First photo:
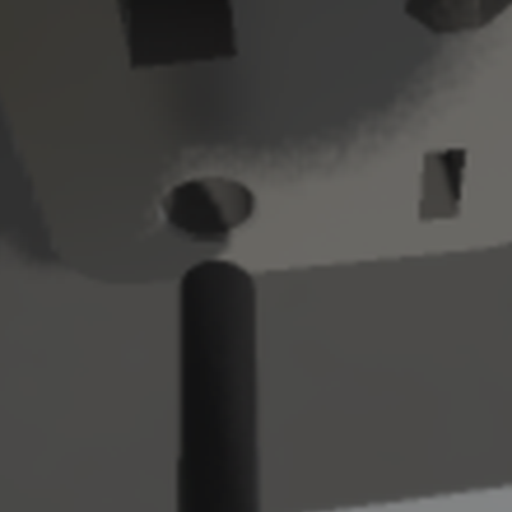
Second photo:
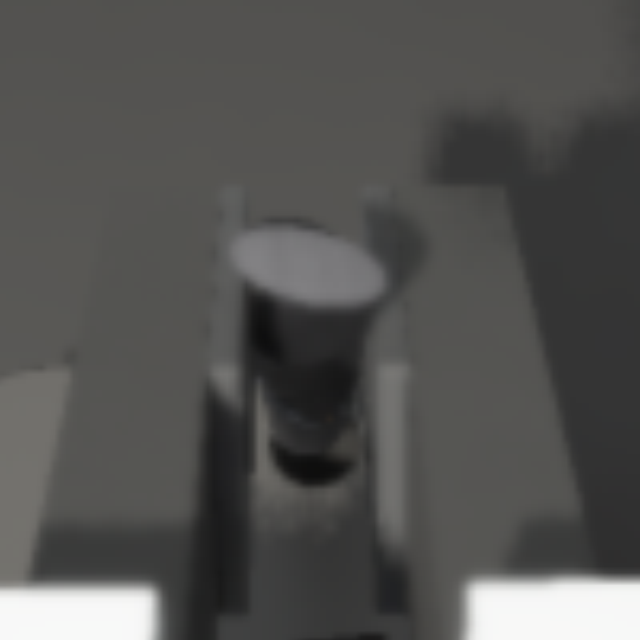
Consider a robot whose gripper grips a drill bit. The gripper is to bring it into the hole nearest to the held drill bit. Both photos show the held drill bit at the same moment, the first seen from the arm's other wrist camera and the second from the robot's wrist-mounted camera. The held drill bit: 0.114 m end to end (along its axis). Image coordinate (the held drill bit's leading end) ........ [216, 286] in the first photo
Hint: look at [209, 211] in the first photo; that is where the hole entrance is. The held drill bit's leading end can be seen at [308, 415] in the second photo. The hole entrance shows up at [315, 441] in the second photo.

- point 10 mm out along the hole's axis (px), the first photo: [212, 279]
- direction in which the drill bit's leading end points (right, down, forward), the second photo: [-0.01, 0.14, 0.99]
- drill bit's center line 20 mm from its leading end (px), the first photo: [218, 400]
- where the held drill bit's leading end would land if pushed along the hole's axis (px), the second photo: [311, 444]
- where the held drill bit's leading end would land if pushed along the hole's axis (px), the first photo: [212, 209]

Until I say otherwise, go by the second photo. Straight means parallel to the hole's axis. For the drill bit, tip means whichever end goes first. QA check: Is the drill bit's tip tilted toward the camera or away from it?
The tip is tilted 16° away from the camera.

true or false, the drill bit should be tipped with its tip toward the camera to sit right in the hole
true
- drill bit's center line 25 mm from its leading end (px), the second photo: [308, 396]
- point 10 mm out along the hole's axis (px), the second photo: [312, 415]

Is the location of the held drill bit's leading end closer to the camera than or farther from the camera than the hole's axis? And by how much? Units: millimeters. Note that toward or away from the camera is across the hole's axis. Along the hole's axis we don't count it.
0.3 mm closer

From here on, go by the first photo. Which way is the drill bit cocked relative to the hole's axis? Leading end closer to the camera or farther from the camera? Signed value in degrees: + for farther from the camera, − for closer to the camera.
16

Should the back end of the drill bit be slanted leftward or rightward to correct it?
It should be slanted rightward.

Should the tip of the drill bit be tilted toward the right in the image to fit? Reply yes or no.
no
